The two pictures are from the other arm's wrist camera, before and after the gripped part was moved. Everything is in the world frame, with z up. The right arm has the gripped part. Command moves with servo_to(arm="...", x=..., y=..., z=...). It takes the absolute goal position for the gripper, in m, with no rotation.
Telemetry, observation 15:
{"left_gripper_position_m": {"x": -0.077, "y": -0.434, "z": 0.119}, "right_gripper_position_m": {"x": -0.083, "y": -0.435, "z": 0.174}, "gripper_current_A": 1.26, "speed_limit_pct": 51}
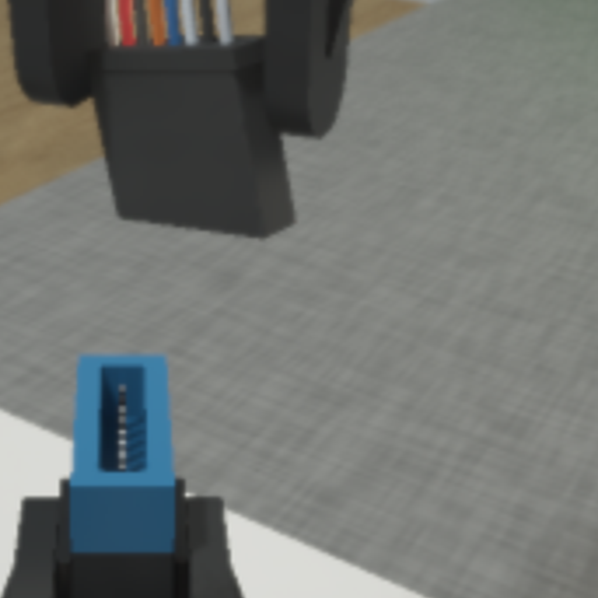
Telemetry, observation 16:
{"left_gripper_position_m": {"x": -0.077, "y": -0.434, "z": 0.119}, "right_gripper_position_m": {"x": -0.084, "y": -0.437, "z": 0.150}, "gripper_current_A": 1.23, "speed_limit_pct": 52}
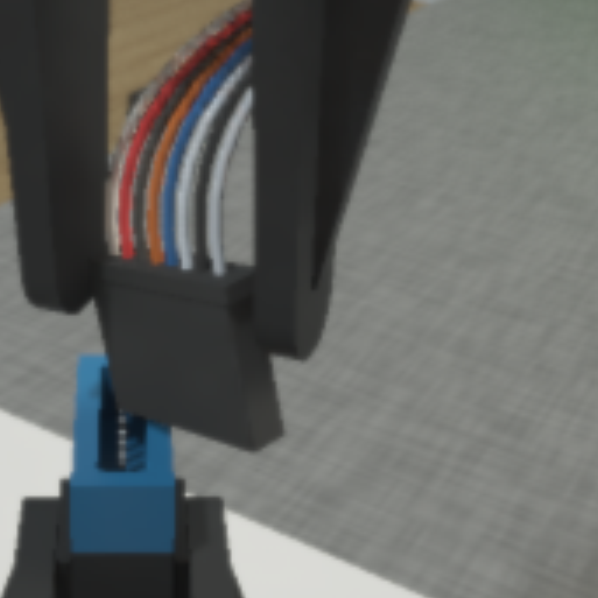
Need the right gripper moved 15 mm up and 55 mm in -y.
servo_to(arm="right", x=-0.084, y=-0.492, z=0.165)
